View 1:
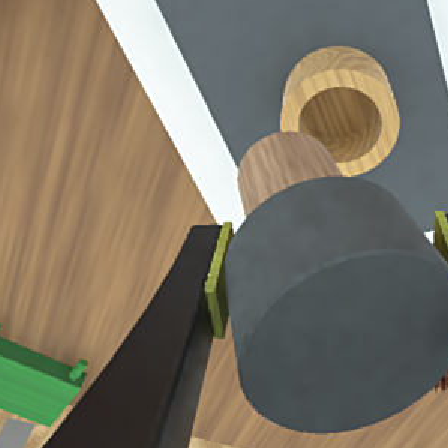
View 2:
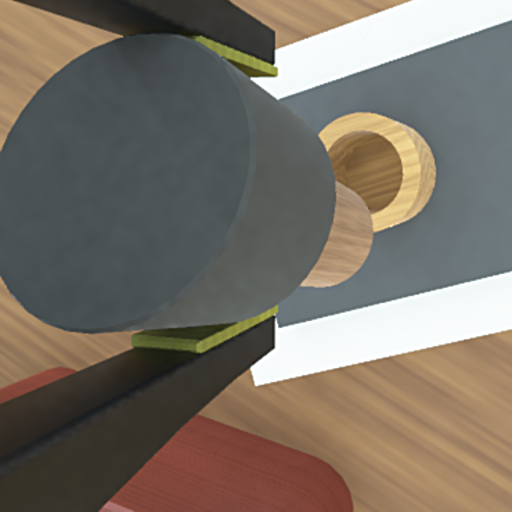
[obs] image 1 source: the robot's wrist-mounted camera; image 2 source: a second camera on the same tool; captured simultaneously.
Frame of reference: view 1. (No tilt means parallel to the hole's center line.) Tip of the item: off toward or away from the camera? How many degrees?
Away, 2.4°

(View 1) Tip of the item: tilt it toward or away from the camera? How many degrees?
Toward, 2.4°

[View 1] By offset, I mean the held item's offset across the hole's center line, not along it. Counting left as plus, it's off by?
13.6 mm

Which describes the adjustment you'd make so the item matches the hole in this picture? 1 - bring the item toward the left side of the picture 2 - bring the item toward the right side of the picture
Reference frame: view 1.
2

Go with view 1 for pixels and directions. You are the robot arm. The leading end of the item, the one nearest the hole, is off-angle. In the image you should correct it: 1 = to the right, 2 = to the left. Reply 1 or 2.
1

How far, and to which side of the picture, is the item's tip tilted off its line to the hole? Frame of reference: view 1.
14.3° to the left

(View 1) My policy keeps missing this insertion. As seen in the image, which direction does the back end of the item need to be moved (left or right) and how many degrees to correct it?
Left, 14.3 degrees

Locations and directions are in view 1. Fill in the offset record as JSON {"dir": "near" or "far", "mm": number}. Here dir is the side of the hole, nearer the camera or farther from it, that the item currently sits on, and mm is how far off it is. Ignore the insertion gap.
{"dir": "far", "mm": 1.3}
